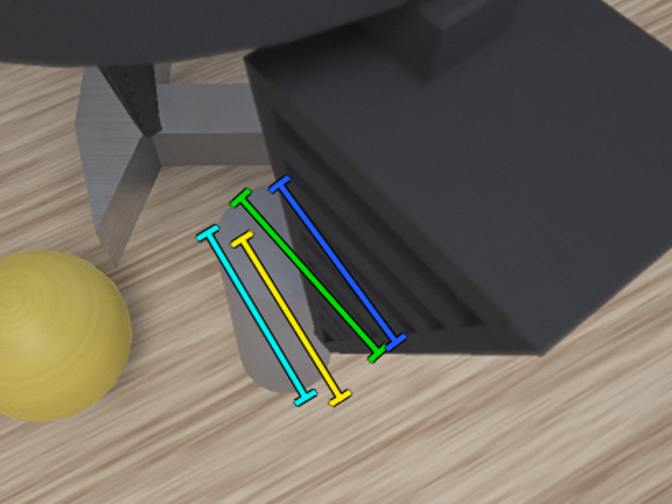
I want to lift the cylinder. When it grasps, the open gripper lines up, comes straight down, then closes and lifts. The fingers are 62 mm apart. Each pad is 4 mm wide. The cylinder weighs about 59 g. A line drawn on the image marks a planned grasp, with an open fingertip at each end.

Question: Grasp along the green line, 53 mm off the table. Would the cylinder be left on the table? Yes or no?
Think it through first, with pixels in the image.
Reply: Open fingertips: [240, 197] and [378, 352]
Way in: clear.
The fingers overlap it by 25 mm from their tips.
Width at the pads: 30 mm
Once gripped, the pads press on it about 20° from head-on.
Weight: about 59 g
Center of mass: [284, 304], 7 mm horizontally from the middle of where it's gripped
The pads can hold that.
Answer: No
